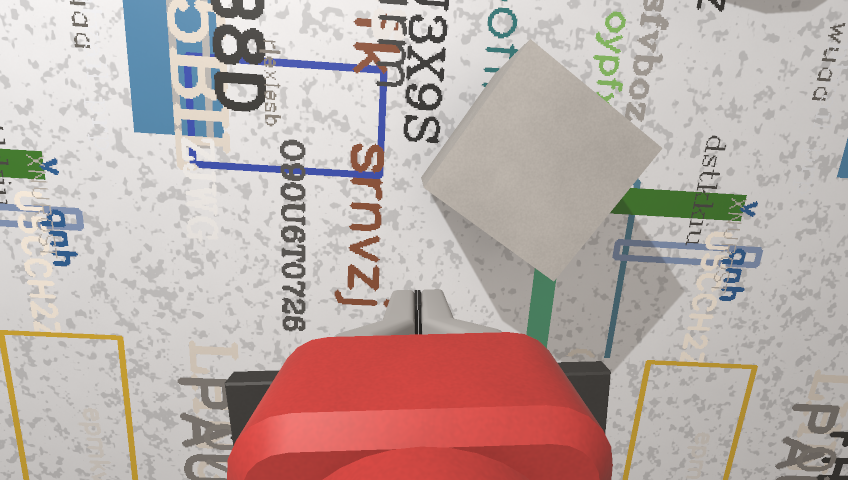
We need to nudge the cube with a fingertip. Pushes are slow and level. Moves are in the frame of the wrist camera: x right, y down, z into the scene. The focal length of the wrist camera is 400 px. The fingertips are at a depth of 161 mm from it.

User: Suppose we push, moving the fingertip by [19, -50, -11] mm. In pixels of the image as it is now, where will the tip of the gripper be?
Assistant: [467, 187]

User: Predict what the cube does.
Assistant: It slides, and turns clockwise by about 20° (seen from above).
